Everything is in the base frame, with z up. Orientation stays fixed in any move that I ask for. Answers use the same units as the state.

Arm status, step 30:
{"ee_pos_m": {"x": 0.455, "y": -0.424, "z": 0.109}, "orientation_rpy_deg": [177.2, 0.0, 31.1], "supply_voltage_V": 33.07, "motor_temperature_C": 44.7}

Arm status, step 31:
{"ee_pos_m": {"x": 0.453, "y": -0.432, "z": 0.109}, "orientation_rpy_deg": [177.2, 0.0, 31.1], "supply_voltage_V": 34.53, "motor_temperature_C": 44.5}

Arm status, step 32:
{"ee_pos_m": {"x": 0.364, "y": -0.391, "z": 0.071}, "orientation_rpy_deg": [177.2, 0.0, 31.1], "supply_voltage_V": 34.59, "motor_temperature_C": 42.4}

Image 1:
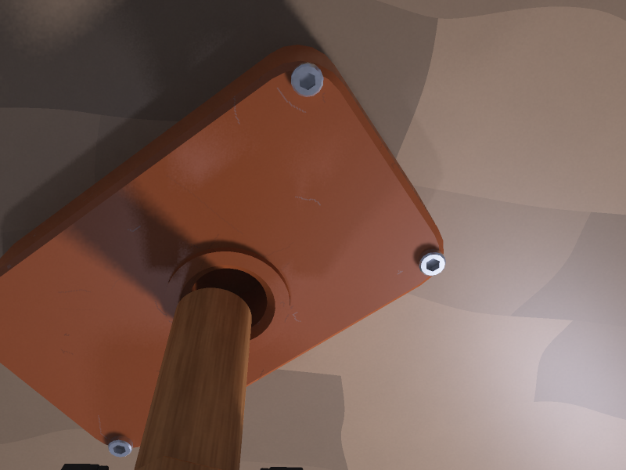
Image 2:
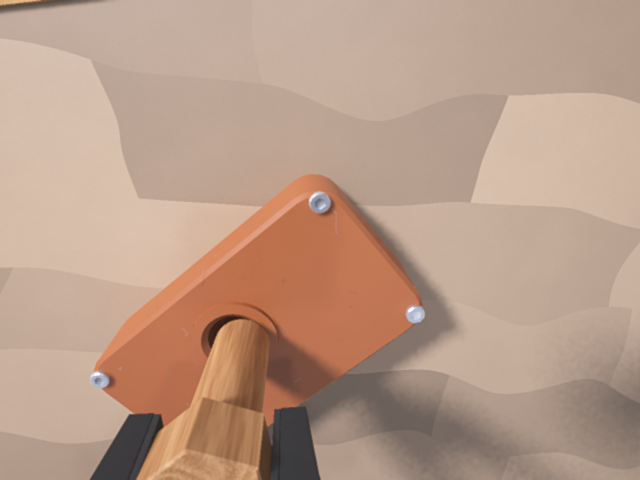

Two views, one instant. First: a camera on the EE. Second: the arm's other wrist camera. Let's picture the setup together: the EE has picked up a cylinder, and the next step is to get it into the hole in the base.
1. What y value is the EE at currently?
-0.391

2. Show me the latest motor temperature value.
42.4 C

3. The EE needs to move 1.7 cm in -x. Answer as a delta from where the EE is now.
{"x": -0.017, "y": 0.000, "z": 0.000}
